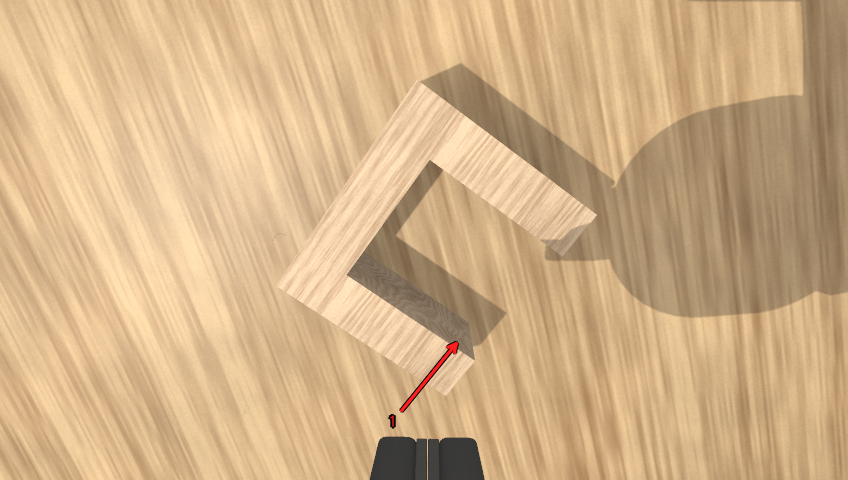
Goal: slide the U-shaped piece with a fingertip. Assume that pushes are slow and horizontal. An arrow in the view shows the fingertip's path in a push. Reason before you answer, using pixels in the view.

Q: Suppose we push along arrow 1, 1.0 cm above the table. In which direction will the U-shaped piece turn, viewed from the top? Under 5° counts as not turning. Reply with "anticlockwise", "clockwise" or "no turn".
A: Center of mass: (417, 227)
Path: (401, 410) to (456, 343)
Looking along the push, its line passes 4.3 cm right of the center of mass.
Pushing on the right turns it counterclockwise.
Answer: anticlockwise
